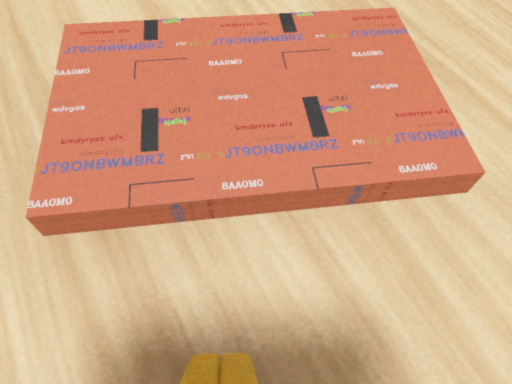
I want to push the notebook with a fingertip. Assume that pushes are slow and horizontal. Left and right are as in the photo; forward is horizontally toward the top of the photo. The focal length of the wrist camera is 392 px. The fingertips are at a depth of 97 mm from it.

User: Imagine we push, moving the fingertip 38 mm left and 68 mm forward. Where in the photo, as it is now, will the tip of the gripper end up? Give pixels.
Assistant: [117, 145]

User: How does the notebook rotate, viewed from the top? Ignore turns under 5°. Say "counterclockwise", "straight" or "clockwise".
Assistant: clockwise
